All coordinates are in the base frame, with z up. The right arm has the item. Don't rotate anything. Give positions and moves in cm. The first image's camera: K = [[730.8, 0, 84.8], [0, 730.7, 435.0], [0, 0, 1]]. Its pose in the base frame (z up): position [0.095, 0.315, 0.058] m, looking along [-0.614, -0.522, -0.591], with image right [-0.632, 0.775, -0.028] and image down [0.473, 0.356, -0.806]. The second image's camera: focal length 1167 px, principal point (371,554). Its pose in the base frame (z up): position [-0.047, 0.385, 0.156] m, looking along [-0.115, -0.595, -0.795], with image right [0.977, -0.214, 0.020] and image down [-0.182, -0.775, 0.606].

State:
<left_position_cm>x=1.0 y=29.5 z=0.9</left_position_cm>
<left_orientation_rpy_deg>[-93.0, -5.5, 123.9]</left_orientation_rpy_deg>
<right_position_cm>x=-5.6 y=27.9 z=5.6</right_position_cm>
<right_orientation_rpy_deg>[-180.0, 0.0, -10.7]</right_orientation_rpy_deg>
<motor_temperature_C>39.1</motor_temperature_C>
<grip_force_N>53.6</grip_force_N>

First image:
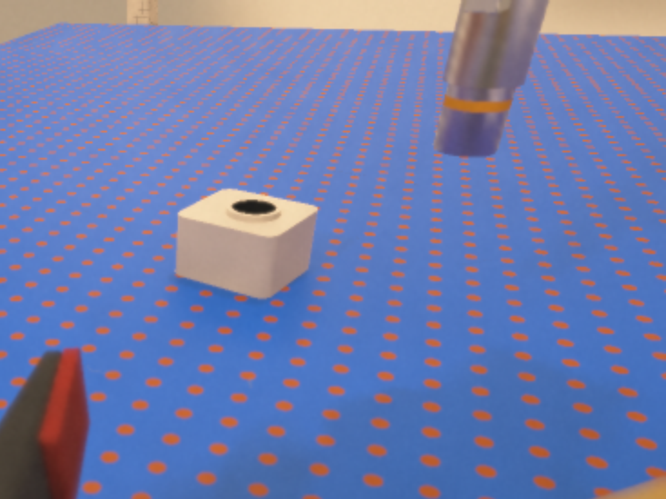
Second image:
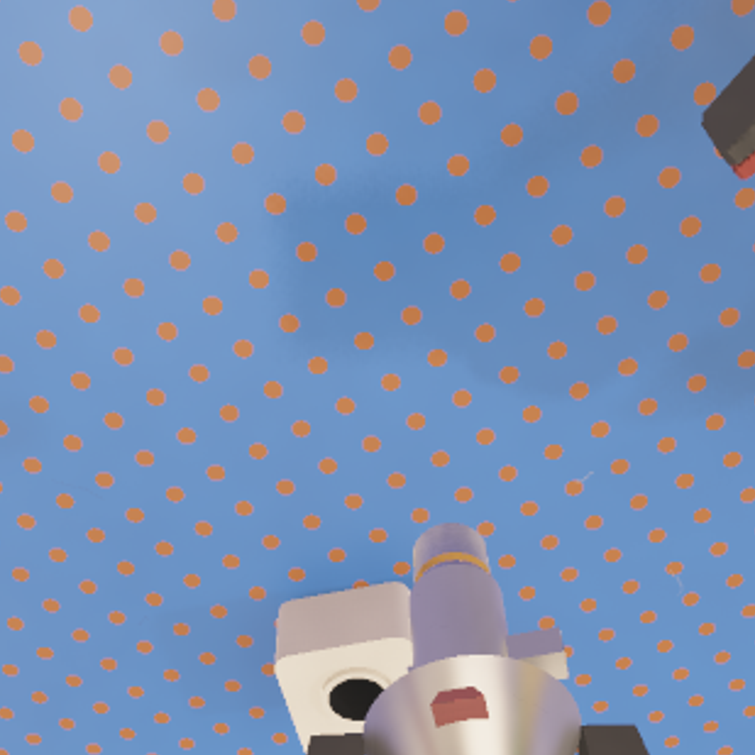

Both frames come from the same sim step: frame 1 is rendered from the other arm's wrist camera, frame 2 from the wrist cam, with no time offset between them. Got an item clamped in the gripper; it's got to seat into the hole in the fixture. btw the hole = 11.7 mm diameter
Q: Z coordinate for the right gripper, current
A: 5.6

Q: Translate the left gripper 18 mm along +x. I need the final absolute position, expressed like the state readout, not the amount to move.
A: x=2.8 y=29.5 z=0.9
